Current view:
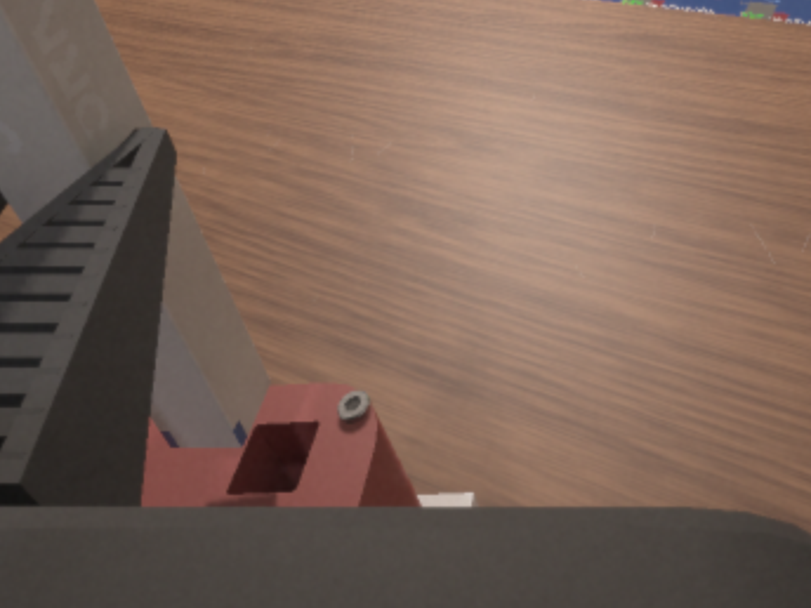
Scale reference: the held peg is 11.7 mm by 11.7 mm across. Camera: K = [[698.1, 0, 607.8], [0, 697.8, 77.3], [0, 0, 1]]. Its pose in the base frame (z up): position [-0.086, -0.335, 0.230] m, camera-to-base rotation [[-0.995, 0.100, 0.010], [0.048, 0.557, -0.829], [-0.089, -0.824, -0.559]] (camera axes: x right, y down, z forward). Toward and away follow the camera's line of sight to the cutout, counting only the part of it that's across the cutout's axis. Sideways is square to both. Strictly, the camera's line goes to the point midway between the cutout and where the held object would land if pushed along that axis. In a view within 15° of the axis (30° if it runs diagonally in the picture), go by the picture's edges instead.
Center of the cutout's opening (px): (274, 456)
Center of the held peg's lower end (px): (222, 412)
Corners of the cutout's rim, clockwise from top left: (255, 424), (320, 420), (295, 491), (224, 495)
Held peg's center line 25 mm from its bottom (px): (168, 315)
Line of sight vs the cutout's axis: 39°
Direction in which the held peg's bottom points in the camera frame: [0.00, 0.83, 0.56]
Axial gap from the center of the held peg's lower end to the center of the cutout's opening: 11.1 mm
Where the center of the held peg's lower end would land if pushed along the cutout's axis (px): (248, 448)
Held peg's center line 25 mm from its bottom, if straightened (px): (153, 315)
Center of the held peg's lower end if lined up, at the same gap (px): (250, 420)
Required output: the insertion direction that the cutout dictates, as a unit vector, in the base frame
[0.00, 0.00, -1.00]
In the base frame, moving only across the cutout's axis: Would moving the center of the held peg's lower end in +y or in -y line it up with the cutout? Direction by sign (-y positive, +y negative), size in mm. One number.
-1.9
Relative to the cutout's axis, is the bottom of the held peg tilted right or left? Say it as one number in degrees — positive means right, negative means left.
-3
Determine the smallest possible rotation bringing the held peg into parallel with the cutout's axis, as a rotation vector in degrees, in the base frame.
[0, 5, 0]
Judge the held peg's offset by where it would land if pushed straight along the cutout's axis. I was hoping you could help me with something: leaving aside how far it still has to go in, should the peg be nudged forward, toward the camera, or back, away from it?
forward
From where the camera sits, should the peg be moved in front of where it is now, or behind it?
in front
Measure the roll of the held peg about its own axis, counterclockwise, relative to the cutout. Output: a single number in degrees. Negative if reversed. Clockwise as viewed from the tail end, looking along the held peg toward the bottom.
0
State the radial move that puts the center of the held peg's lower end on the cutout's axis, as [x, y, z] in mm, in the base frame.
[-5.3, 1.9, 0.0]
